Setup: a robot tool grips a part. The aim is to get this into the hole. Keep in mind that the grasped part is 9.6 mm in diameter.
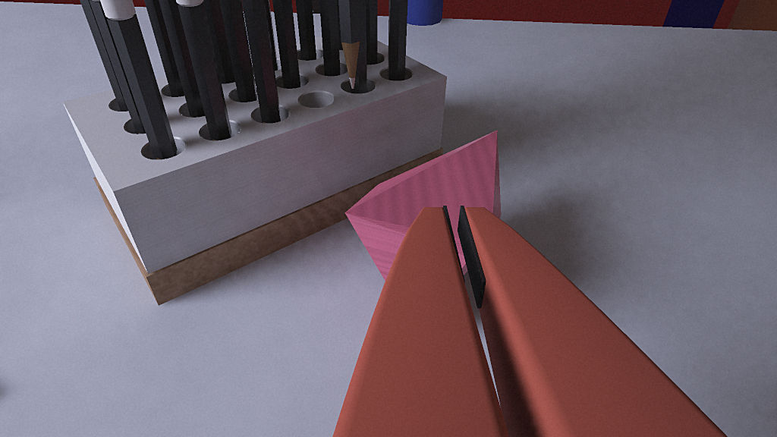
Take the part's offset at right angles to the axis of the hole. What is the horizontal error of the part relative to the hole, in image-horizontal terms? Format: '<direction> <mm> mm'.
right 17 mm

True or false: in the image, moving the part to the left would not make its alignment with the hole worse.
True

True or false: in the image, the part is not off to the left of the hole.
True

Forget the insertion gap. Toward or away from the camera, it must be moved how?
Away from the camera

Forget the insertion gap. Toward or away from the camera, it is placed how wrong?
Too much toward the camera
